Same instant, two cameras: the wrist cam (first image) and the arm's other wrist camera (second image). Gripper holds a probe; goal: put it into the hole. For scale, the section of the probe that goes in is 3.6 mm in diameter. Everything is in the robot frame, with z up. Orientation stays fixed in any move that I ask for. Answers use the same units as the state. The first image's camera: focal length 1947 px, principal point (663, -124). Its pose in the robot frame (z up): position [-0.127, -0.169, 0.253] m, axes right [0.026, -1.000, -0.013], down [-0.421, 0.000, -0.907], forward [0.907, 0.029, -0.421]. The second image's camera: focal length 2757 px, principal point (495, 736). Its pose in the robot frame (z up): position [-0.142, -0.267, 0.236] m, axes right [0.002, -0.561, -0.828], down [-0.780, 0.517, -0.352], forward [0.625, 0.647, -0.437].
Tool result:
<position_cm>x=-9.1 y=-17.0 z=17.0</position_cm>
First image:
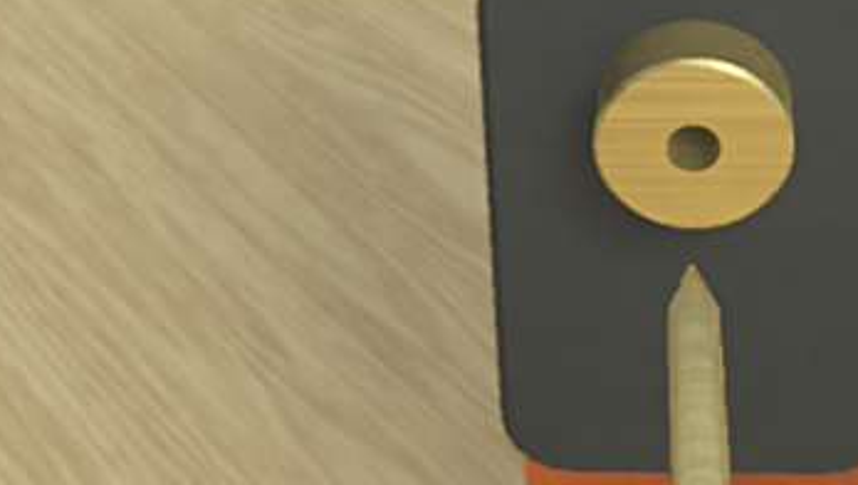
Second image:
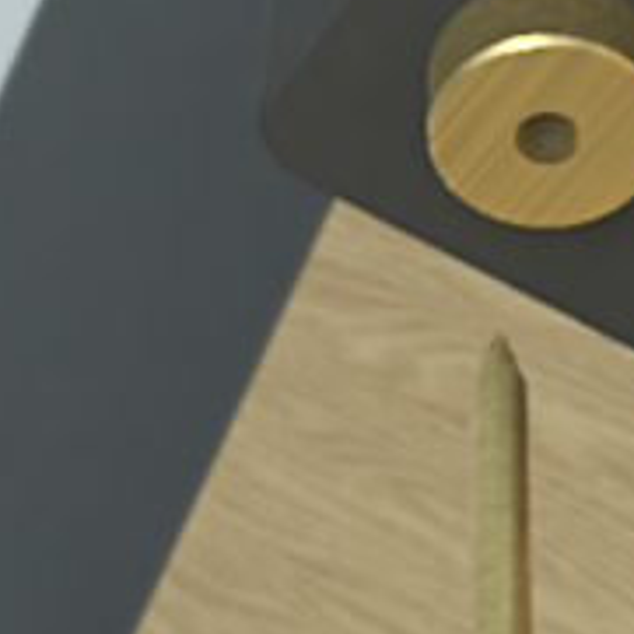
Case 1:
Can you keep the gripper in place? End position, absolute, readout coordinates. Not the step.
x=-9.1 y=-17.0 z=17.0
